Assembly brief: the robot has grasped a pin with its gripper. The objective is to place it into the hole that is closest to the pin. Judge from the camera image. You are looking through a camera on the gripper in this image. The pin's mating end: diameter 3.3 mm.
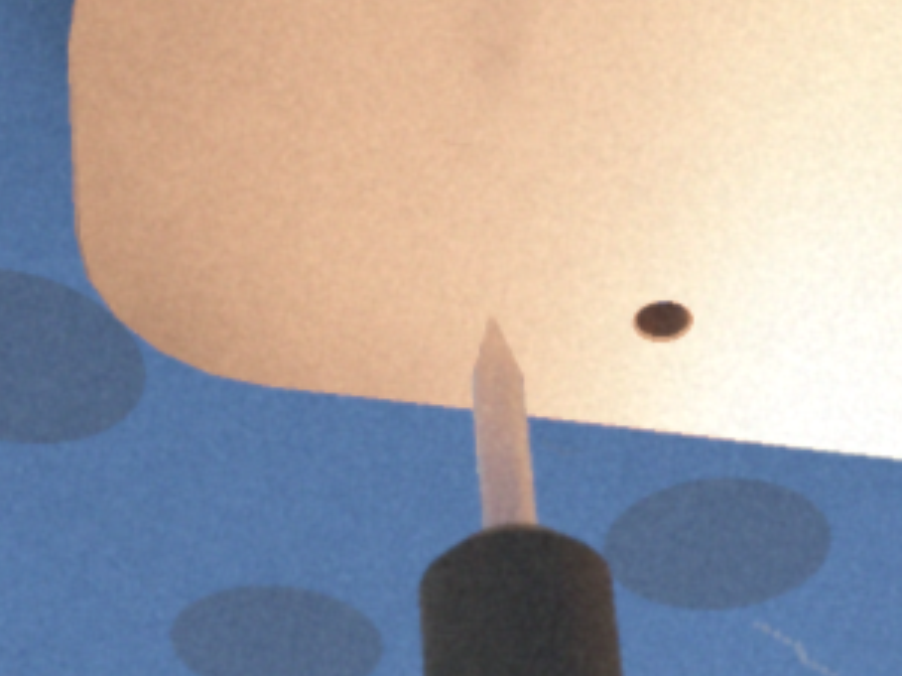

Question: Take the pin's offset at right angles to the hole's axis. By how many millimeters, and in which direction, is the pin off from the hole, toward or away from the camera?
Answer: 11.6 mm toward the camera
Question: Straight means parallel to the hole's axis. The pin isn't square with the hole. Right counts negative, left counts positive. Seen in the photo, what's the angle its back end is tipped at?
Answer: -4°
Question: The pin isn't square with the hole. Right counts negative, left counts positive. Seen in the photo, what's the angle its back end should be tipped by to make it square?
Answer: 4°
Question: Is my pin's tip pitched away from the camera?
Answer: Yes.
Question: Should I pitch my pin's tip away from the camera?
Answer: No.
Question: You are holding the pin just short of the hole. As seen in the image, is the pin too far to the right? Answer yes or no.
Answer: No
